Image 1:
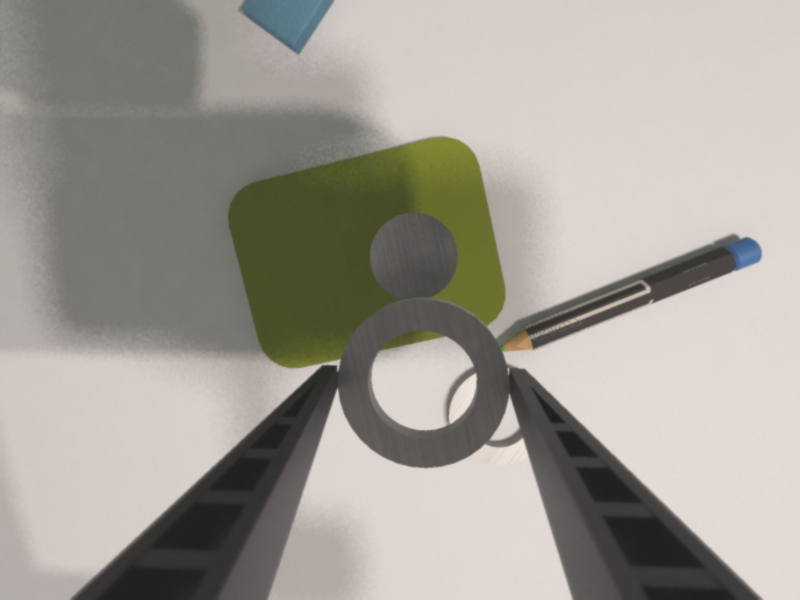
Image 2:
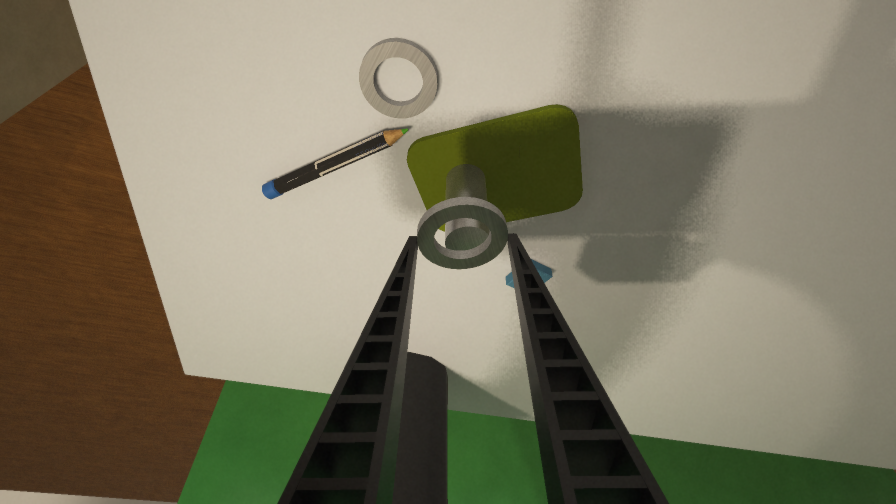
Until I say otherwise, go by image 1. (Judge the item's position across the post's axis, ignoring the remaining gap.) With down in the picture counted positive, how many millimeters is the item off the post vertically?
25 mm

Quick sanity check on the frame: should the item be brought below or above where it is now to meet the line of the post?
Above

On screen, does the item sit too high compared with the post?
No

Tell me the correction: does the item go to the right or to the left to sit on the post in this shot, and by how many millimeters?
To the left, 2 millimeters

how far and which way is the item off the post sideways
2 mm right

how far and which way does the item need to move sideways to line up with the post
2 mm left

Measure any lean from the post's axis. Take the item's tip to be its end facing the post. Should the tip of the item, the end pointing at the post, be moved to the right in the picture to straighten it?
No
